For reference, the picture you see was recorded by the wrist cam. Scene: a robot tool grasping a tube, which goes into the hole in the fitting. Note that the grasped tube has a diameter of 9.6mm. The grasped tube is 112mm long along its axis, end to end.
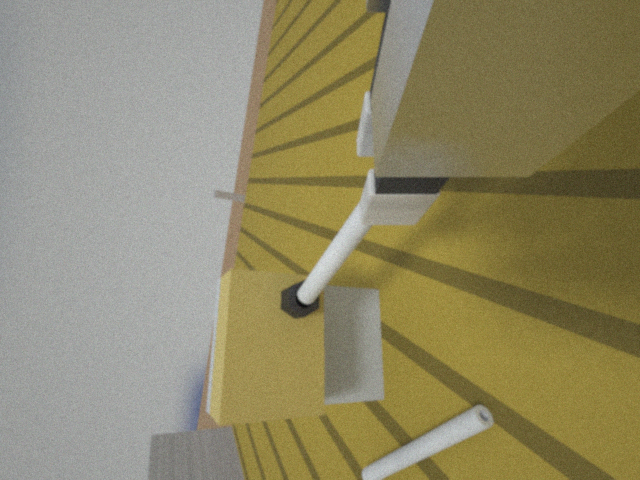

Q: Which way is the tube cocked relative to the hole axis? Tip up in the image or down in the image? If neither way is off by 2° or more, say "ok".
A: down

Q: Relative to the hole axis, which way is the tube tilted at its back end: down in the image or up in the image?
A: up

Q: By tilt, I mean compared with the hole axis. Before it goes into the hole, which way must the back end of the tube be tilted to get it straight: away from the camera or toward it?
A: The back end must be tilted 8.3° toward the camera.

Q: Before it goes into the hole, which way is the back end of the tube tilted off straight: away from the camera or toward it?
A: The back end is tilted 8.3° away from the camera.

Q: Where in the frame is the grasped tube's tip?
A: [306, 295]

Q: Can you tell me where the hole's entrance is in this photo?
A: [304, 298]

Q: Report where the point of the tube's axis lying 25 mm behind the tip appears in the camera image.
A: [326, 267]

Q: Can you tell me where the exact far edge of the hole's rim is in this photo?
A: [313, 295]

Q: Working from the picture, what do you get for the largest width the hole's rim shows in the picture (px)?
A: 20

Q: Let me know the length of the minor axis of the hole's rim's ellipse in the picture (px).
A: 18

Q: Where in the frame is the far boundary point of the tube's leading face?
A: [313, 294]

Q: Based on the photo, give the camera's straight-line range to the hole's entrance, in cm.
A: 17.8 cm

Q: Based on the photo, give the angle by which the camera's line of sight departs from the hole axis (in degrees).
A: 24.0

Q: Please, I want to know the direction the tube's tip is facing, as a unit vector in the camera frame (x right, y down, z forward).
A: [-0.40, 0.62, 0.67]

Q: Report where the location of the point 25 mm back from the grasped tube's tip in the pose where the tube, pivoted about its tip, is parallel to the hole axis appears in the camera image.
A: [328, 289]

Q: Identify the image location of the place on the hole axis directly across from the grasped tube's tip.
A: [306, 297]

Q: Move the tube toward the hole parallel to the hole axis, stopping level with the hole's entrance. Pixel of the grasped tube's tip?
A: [304, 296]
